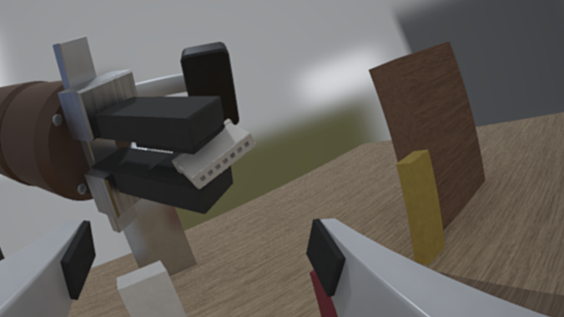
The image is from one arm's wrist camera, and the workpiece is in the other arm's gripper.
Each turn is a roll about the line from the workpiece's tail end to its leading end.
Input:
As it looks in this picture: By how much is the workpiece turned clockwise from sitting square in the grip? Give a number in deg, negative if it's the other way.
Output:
-19.0
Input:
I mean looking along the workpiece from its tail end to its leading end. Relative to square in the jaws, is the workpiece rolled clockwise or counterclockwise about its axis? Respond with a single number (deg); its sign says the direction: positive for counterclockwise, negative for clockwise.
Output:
-19.0
